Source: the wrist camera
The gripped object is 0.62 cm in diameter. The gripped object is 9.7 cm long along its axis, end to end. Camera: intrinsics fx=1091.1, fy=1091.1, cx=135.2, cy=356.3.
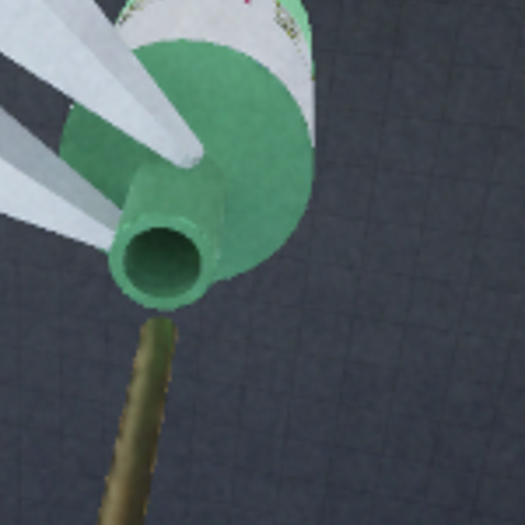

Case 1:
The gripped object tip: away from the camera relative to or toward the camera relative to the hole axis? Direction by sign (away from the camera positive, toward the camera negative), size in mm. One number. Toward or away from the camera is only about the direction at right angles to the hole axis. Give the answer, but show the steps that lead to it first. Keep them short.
Tip at (159, 332), hole at (162, 263)
Gap along the axis ≈ 5.3 mm
Pushed straight in, it lands at (162, 317)
Its miss has a component of 52.0 px away from the camera
Scale that way ≈ 4.94 px/mm
Offset = 52.0 / 4.94 = 10.5 mm
So: 10.5
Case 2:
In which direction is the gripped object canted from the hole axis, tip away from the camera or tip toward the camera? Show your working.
Tip at (159, 332)
50 mm back along its center line: (124, 503)
If it were straight, that would be at (118, 518)
The difference has a component of 15.9 px toward the camera
At about 5.58 px/mm, that's 15.9 / 5.58 = 2.8 mm
Its rear end leans asin(2.8 / 50) = 3° that way, so its tip points away from the camera
So: Away
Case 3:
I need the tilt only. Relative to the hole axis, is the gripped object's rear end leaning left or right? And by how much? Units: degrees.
0°
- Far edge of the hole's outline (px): (154, 297)
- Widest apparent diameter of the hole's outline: 79 px
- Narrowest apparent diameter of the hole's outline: 70 px
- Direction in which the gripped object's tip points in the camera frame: [0.11, -0.48, 0.87]
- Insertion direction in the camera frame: [0.13, -0.53, 0.84]
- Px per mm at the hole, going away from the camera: 5.1
